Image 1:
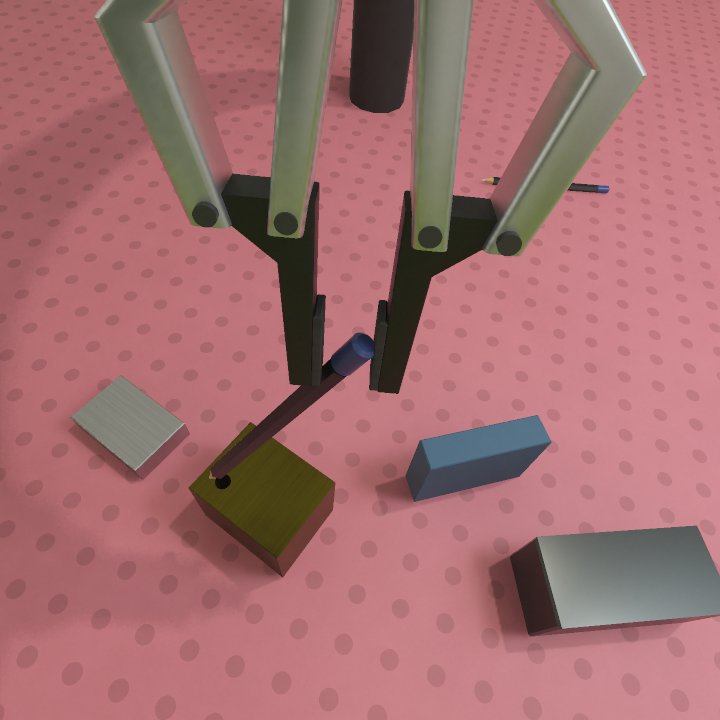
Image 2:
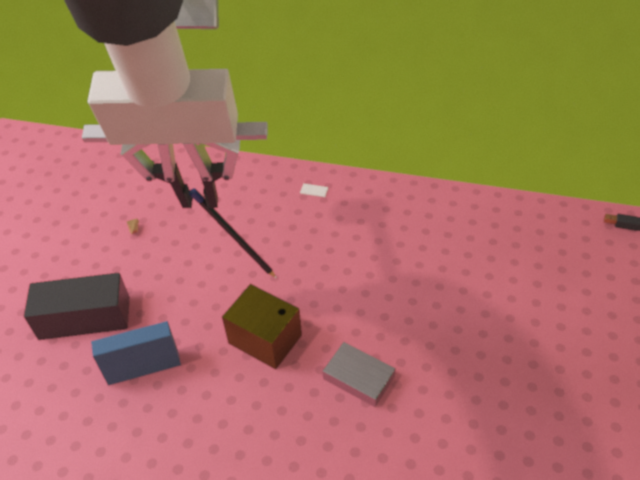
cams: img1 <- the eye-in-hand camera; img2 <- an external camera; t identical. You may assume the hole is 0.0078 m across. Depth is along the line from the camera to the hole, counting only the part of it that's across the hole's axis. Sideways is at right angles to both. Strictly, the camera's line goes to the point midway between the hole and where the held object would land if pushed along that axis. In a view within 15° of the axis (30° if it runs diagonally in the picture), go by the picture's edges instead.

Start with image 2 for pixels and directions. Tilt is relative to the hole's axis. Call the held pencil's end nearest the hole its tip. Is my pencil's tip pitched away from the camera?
No.
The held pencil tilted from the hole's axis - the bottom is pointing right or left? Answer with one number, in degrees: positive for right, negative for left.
27
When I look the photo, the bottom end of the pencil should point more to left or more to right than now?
left
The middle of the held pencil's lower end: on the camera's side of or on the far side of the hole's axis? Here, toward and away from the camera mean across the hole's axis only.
Far side
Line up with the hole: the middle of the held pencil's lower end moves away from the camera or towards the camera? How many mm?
Towards, 11.6 mm
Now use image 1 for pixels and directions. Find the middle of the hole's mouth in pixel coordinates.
(222, 481)
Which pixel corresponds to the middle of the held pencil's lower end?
(210, 477)
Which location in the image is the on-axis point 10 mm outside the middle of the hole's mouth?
(219, 474)
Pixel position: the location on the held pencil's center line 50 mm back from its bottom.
(254, 439)
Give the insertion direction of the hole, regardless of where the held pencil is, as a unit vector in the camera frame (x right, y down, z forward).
[-0.07, 0.55, 0.83]
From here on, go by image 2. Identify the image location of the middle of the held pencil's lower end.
(276, 277)
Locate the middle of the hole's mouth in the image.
(281, 311)
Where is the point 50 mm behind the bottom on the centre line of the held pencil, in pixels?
(244, 245)
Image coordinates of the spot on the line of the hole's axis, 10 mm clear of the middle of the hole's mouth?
(281, 305)
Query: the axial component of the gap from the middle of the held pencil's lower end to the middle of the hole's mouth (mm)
36.5 mm
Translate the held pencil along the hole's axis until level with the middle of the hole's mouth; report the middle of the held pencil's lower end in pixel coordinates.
(279, 301)
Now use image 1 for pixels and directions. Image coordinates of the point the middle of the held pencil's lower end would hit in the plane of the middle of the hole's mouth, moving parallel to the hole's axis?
(223, 504)
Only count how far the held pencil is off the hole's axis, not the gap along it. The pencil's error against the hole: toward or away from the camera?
Toward
